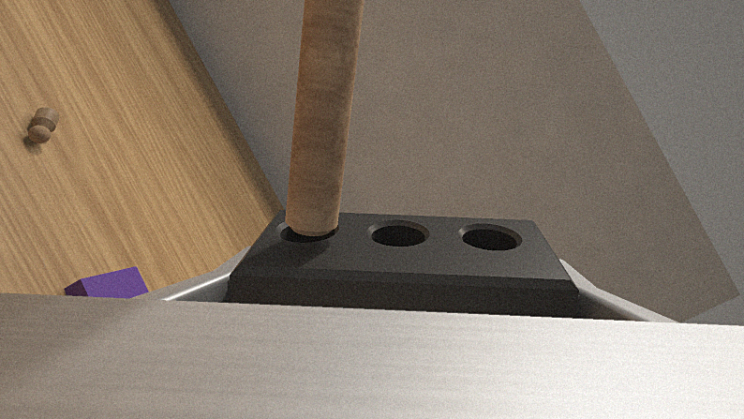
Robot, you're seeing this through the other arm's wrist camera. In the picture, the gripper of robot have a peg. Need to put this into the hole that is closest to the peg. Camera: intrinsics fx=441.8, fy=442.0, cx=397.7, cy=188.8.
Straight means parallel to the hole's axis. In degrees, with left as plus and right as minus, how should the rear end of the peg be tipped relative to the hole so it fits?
+7°
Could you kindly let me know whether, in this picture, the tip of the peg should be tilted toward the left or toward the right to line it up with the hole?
The tip should be tilted toward the right.
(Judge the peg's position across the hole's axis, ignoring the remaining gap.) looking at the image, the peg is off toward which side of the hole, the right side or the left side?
the right side
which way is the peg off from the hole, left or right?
right
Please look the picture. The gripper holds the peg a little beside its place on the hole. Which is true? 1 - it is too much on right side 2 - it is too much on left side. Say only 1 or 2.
1
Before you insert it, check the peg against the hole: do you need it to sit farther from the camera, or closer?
Farther
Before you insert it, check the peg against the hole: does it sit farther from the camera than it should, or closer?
Closer
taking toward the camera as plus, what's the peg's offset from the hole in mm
+8.2 mm
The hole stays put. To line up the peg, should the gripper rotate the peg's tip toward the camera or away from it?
Rotate the tip 4° away from the camera.
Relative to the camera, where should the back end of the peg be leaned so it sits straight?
Toward the camera
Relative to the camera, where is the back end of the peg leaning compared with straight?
Away from the camera
